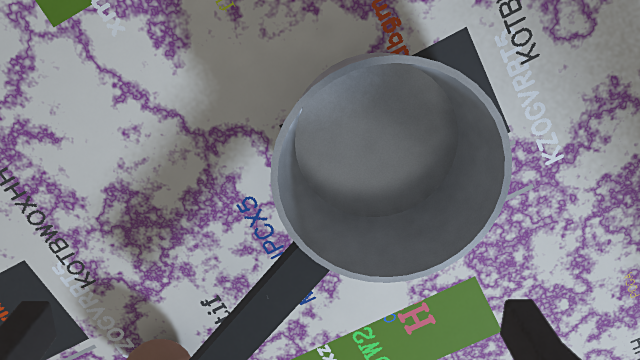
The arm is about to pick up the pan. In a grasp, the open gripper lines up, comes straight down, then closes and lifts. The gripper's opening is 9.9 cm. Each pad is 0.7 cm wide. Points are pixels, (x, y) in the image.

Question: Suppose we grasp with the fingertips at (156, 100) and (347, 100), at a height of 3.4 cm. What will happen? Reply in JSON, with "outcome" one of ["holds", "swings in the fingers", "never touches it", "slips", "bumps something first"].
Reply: {"outcome": "swings in the fingers"}
